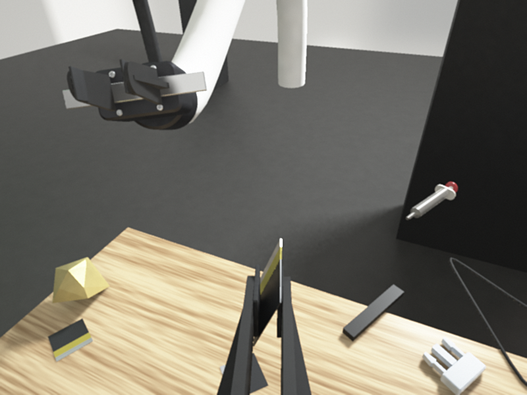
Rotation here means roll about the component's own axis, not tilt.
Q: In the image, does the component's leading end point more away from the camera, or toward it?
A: away

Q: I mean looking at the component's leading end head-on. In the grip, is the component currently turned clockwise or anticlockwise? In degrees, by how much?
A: 18.5 degrees anticlockwise
